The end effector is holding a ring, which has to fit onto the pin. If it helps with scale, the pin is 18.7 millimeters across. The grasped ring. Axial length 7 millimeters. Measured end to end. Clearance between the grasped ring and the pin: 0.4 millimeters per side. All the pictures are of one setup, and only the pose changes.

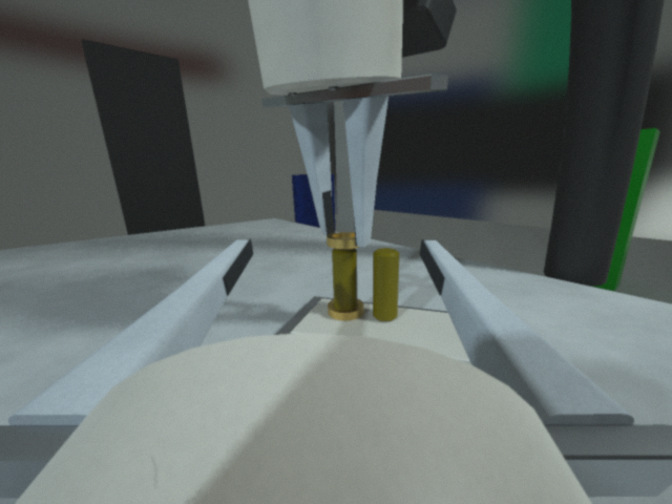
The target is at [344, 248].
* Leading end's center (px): [346, 244]
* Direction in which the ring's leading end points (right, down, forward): [0.02, 0.96, 0.27]

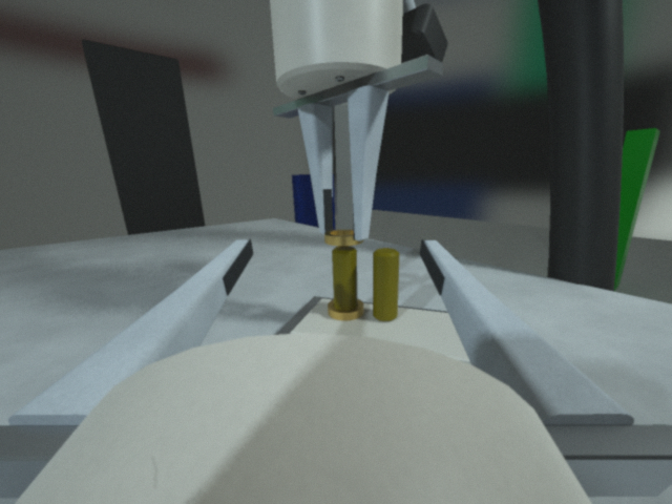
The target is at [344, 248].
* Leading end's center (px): [344, 241]
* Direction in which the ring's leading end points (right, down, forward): [0.02, 0.96, 0.27]

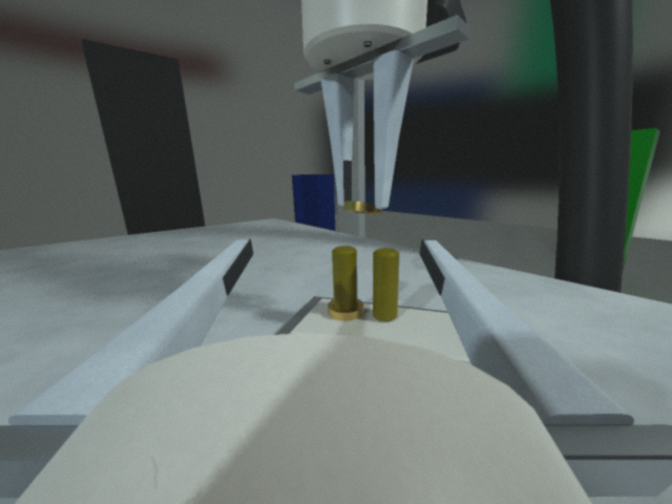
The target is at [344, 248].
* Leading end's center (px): [362, 212]
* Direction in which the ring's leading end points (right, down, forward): [-0.11, 0.99, 0.12]

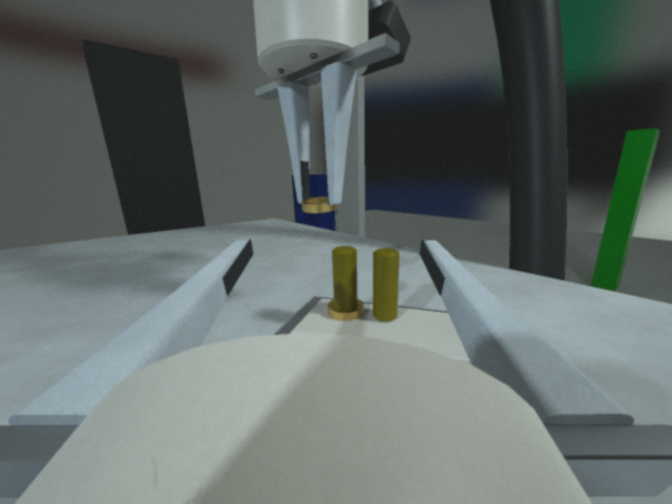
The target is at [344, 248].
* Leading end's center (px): [320, 208]
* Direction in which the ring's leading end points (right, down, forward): [0.06, 0.92, 0.39]
